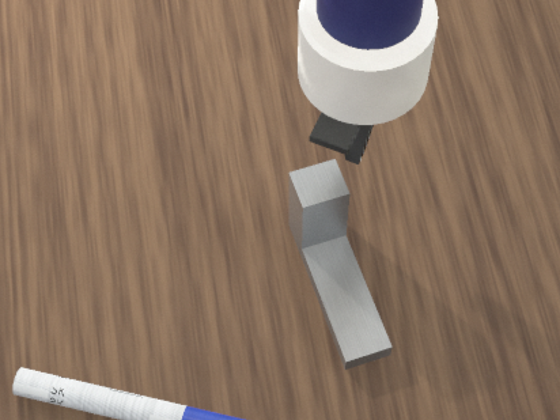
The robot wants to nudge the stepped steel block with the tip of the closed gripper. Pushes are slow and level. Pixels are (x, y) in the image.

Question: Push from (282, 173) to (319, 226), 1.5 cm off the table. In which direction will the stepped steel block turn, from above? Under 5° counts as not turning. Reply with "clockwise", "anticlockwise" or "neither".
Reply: neither
